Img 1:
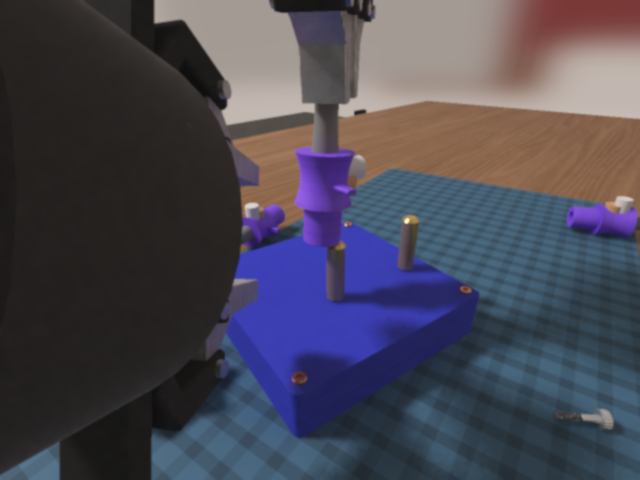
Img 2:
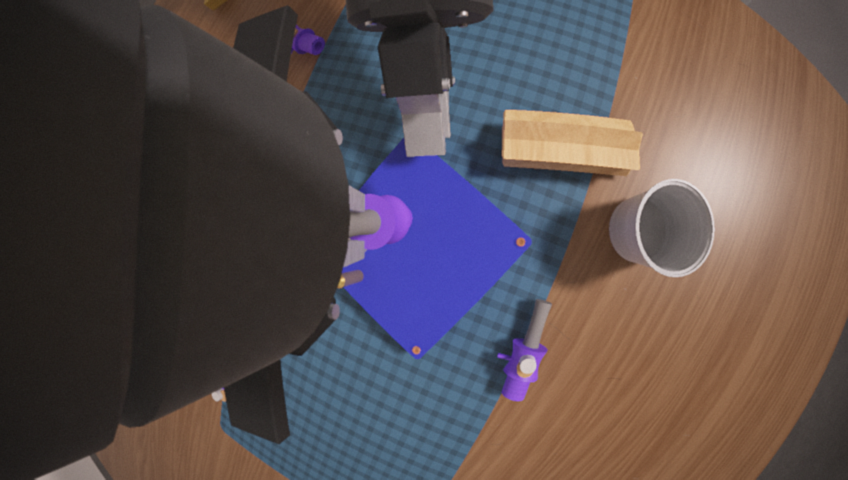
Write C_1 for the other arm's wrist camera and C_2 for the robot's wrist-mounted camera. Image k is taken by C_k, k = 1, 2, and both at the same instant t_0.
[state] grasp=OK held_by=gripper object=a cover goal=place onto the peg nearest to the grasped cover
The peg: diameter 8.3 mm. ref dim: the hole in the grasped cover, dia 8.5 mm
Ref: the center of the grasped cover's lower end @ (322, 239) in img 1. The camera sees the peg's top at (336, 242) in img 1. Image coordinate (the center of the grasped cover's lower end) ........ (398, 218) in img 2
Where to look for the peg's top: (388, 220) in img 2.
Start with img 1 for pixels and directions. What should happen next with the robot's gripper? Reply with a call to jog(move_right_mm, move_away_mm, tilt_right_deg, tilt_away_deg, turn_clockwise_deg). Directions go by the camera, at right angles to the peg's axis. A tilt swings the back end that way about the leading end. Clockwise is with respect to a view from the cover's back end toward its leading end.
jog(6.1, -0.2, -2, -5, 0)
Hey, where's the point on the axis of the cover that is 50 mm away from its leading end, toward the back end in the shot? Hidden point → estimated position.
(326, 116)
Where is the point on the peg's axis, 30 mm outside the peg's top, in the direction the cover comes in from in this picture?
(336, 174)
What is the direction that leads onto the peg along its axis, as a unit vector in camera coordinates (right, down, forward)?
[0.01, 0.88, 0.48]
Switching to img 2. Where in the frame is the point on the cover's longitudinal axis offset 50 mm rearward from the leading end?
(355, 223)
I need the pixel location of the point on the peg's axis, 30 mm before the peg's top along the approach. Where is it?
(365, 217)
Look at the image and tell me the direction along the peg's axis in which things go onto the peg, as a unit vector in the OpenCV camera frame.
[0.23, -0.01, 0.97]
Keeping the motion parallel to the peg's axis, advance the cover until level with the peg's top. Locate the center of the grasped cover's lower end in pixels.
(398, 218)
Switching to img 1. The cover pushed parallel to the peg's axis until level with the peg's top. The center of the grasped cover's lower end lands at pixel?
(322, 242)
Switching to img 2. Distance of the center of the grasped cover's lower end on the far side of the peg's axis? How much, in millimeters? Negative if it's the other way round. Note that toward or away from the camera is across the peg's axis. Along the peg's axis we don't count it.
-5.7
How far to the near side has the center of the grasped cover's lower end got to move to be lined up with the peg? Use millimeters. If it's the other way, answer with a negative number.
-5.7
